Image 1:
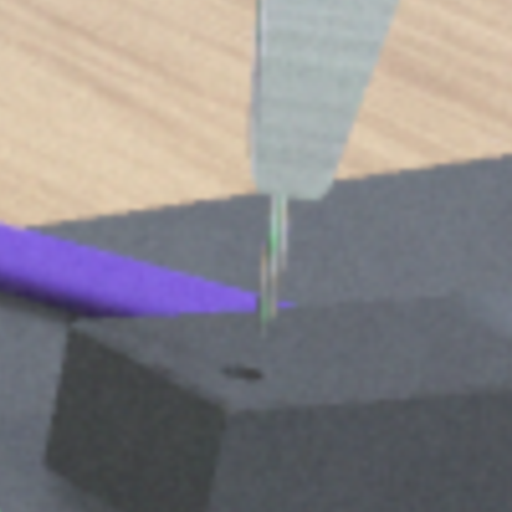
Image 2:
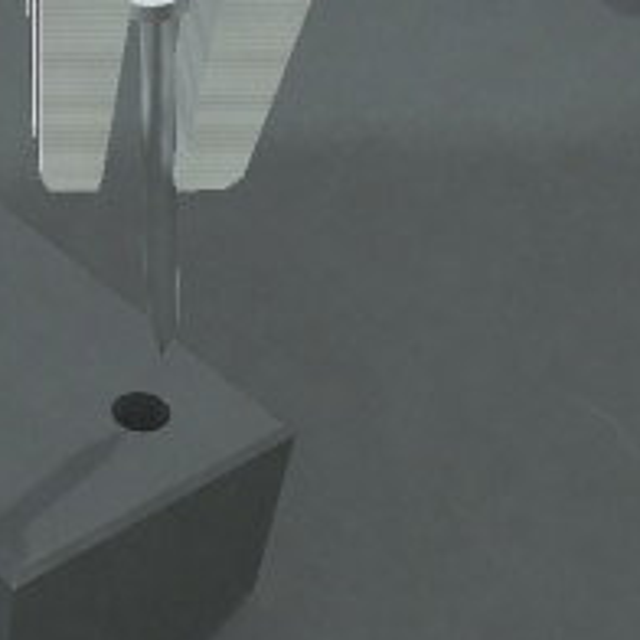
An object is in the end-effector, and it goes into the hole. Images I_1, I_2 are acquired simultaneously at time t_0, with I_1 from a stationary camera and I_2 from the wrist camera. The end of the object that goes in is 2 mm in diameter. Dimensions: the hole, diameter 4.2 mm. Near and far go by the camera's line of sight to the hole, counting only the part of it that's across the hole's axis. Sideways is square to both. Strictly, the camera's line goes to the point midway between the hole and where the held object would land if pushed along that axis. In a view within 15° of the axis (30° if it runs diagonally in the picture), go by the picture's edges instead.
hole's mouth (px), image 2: [140, 411]
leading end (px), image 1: [262, 337]
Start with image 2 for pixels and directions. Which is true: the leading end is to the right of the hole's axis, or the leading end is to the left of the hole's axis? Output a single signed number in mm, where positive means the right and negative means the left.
1
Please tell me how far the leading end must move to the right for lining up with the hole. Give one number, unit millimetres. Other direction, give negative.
-1
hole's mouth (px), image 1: [242, 373]
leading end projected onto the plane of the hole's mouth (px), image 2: [153, 401]
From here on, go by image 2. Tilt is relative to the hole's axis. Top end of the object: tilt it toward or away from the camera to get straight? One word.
away
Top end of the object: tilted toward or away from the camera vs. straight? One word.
toward
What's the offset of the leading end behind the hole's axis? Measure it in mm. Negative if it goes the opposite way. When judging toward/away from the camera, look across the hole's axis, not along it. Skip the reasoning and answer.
1
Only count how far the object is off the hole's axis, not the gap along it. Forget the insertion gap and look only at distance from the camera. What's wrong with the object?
Too far from the camera.
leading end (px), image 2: [163, 352]
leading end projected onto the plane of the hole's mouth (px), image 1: [254, 378]
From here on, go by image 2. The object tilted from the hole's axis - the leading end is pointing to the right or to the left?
right
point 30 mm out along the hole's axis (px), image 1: [304, 77]
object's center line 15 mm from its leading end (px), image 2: [159, 163]
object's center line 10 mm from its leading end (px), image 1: [276, 235]
